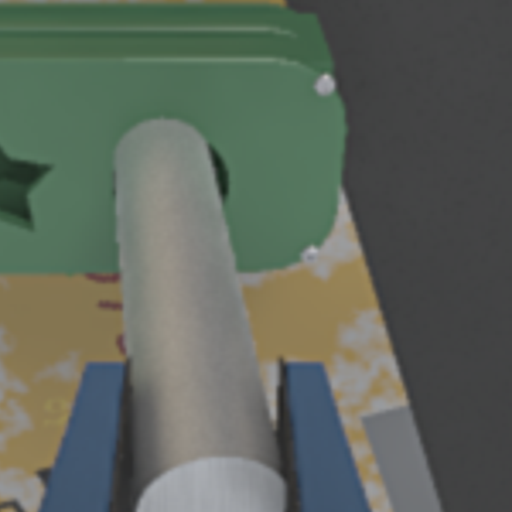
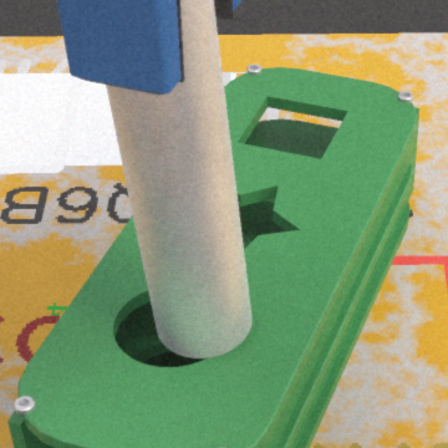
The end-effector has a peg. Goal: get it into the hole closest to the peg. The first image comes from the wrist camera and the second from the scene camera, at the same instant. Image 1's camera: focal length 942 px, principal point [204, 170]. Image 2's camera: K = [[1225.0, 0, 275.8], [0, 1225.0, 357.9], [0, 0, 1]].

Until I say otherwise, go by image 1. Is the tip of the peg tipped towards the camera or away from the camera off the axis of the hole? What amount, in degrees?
Towards, 1 degree
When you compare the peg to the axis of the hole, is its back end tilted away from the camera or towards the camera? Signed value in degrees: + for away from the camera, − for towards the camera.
1
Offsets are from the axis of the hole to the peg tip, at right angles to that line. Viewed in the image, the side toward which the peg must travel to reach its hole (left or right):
Right
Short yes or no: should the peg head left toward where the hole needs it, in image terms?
No
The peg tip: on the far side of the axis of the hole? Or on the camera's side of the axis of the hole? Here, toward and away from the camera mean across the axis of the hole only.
Camera's side
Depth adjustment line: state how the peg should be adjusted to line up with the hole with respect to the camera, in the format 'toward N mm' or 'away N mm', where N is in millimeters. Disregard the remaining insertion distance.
away 6.4 mm
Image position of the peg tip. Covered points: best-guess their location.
[161, 160]
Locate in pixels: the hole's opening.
[170, 184]
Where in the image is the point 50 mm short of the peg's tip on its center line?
[184, 315]
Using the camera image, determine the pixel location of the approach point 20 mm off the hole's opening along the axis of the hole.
[170, 236]
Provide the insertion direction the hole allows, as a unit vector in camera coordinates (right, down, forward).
[-0.03, -0.51, 0.86]
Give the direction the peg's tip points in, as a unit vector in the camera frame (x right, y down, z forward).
[-0.12, -0.52, 0.84]
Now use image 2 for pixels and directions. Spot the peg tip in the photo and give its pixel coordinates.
[204, 322]
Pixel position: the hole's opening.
[173, 324]
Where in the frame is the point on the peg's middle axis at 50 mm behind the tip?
[173, 134]
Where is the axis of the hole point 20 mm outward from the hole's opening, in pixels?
[165, 252]
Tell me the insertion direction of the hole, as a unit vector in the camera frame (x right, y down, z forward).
[0.02, 0.71, 0.70]
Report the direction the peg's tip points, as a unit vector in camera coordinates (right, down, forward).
[0.07, 0.66, 0.75]
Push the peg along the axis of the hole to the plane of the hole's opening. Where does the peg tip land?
[204, 325]
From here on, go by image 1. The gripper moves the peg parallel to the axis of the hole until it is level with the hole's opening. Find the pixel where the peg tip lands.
[161, 158]
